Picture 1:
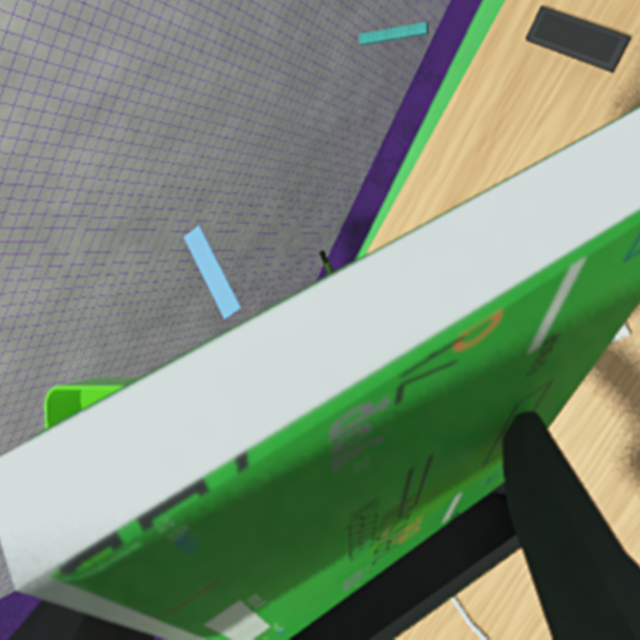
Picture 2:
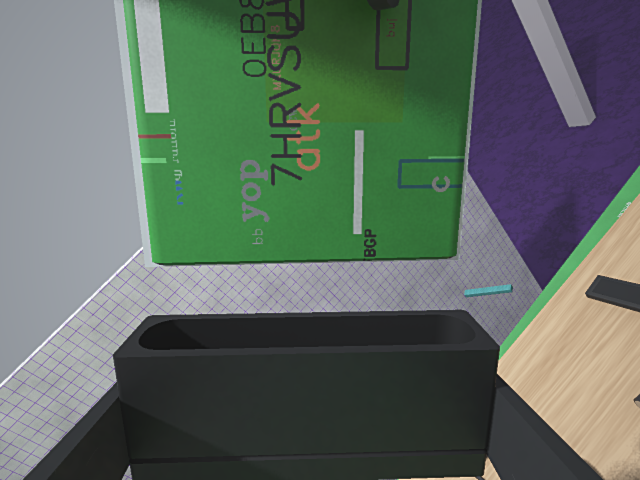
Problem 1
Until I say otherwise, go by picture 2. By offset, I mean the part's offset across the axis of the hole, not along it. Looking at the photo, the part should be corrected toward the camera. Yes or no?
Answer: Yes
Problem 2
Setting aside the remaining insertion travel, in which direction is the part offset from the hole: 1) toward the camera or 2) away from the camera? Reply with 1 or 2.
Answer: 2
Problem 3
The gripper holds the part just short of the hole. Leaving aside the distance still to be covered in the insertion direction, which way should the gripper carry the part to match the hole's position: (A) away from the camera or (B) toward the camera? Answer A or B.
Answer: B
